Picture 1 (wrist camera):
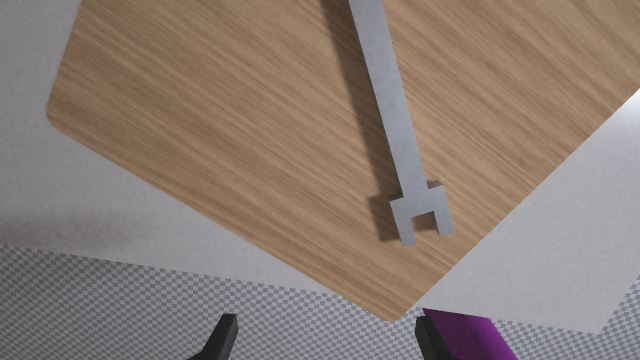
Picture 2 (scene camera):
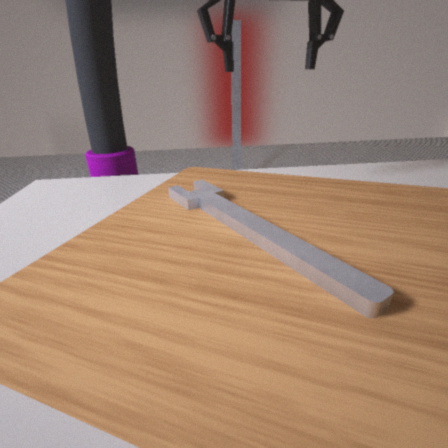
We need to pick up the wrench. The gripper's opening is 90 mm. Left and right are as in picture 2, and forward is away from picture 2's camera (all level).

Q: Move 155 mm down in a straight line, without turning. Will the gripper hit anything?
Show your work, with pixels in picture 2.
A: Path of the gripper's tip: (270, 70) to (265, 198)
Height above the table: 147 mm to -9 mm
After 148 mm, a finger hits the table at (234, 198).
Answer: Yes
